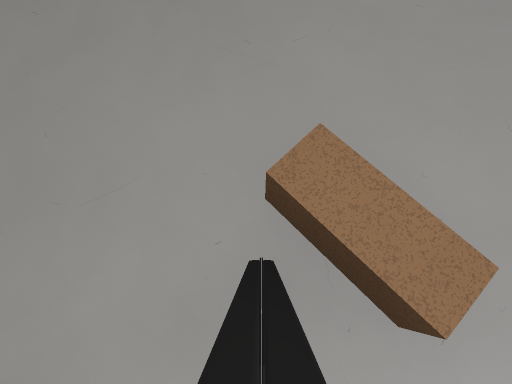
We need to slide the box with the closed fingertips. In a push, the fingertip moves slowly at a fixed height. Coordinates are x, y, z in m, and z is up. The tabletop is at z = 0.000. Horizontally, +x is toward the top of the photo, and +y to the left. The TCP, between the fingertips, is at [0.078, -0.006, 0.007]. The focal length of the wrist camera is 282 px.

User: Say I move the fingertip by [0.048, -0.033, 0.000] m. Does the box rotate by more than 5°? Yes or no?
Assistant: Yes

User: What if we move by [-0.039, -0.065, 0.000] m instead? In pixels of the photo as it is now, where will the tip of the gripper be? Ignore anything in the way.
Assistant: [437, 378]
